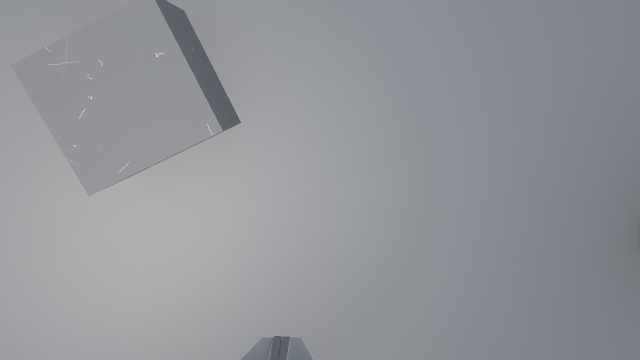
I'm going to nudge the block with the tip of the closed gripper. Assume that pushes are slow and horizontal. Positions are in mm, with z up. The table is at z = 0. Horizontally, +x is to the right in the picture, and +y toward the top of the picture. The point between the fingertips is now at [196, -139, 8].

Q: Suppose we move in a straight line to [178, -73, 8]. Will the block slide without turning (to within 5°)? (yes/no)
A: no
